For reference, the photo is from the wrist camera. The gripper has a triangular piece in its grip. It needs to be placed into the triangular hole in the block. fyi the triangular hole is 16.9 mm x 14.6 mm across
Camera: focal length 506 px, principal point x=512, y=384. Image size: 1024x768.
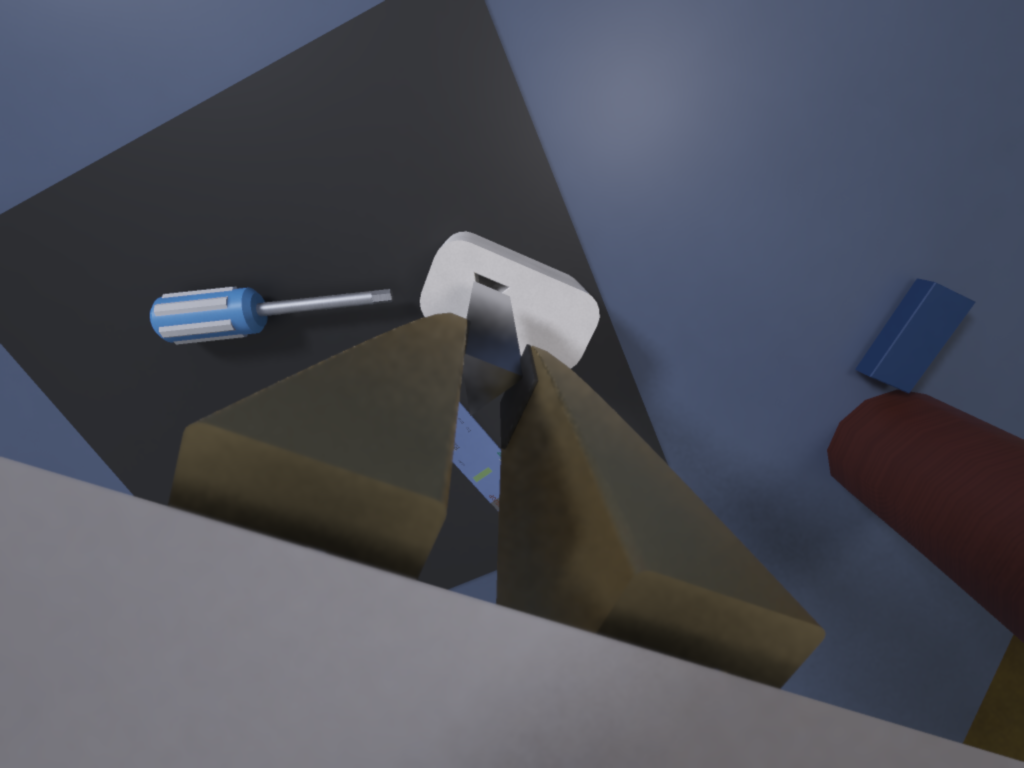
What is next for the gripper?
It's lined up and straight, so push it straight in.
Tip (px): x=487, y=299
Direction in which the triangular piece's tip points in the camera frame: [-0.04, -0.35, 0.93]
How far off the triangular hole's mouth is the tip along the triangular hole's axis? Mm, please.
Can't tell exactly from nearly end-on: about 1 to 25 mm. A side view would settle it.
